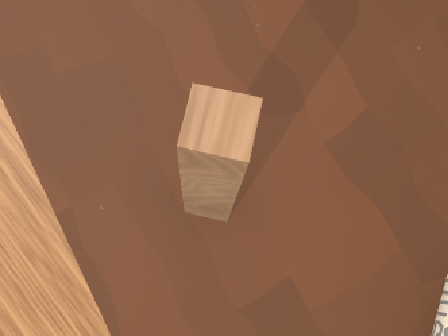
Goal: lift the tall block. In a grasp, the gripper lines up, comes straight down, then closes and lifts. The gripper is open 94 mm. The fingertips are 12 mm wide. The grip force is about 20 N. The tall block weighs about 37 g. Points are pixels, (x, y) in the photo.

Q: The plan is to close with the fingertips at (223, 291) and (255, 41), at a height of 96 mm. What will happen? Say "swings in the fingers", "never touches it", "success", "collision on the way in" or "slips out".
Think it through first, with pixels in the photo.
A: Way in: clear.
The fingers overlap it by 30 mm from their tips.
Width at the pads: 22 mm
Once gripped, the pads press on it head-on.
Weight: about 37 g
Center of mass: (213, 169), 9 mm horizontally from the middle of where it's gripped
The pads can hold that.
Answer: success
